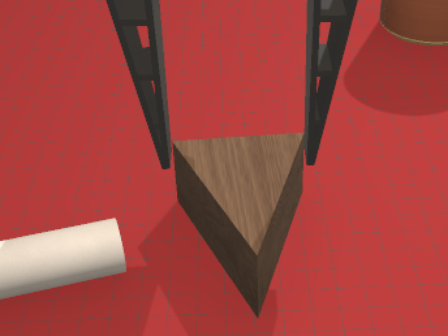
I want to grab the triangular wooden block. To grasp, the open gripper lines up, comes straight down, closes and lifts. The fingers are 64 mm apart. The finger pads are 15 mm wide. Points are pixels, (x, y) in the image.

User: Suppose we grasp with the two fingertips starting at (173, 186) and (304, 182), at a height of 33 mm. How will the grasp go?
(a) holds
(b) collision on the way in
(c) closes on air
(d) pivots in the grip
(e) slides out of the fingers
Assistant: a
